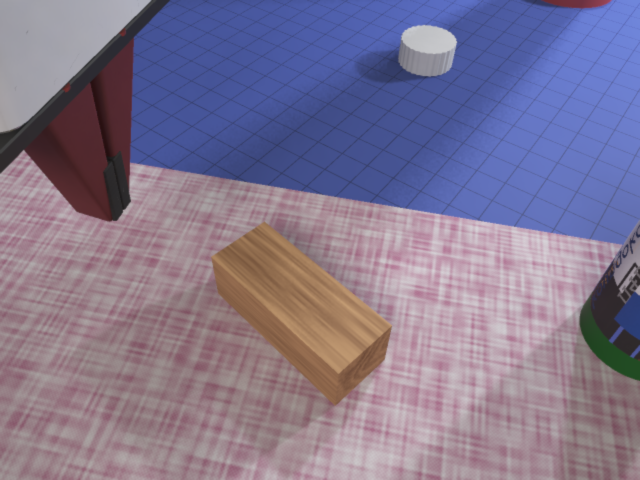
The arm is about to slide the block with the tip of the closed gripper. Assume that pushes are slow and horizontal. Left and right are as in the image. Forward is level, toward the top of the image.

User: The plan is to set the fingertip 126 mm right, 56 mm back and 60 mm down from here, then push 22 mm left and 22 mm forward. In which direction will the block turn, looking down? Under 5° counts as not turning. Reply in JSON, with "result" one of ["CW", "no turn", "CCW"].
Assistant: {"result": "no turn"}
